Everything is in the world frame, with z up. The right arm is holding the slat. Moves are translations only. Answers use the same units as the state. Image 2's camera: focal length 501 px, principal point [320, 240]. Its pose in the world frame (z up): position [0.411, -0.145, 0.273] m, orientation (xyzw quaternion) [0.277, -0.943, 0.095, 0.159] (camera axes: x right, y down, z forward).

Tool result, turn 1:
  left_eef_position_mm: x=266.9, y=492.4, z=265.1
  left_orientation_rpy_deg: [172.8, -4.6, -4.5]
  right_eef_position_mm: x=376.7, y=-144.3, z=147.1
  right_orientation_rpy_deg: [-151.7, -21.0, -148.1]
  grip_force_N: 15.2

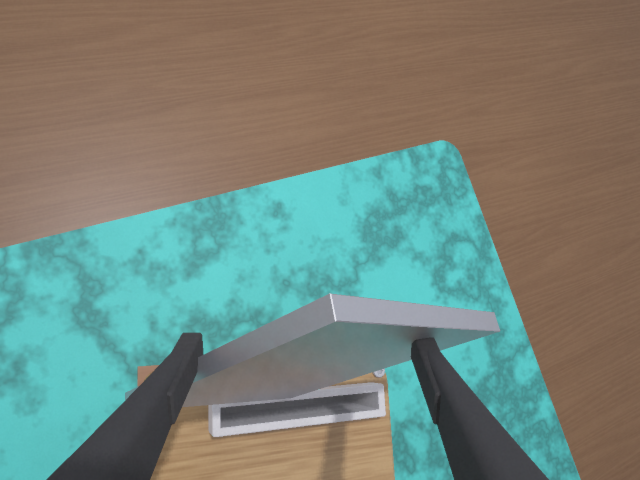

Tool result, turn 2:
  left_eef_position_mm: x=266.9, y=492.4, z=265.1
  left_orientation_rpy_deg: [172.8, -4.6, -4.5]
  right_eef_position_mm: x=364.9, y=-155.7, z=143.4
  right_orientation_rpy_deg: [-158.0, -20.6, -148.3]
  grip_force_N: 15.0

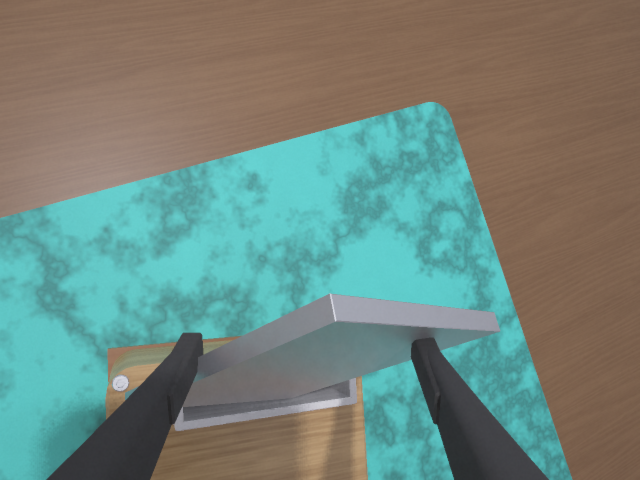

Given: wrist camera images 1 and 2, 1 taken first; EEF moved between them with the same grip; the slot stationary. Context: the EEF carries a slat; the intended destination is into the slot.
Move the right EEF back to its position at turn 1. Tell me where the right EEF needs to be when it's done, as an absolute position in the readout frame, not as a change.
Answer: x=376.7, y=-144.3, z=147.1
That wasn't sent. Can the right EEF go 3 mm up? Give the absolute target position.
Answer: x=364.9, y=-155.7, z=146.4
